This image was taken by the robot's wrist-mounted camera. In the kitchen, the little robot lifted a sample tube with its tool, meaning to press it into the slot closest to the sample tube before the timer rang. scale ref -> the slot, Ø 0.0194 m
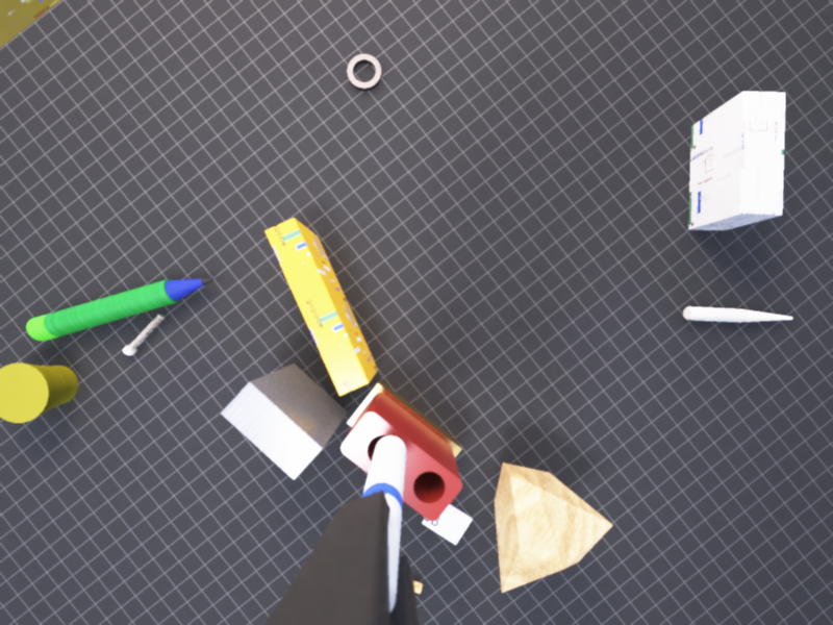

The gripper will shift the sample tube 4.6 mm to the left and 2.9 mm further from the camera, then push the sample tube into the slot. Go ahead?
No. Tilt the sample tube's rear end 3° nearer to the camera, pivoting on its tip. Then make that move, and slide it straight in.
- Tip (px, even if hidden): [390, 450]
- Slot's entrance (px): [382, 451]
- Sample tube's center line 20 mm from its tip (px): [387, 466]
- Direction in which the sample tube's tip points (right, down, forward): [0.00, -0.05, 1.00]
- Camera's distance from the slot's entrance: 22.5 cm
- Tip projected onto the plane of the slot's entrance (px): [391, 447]
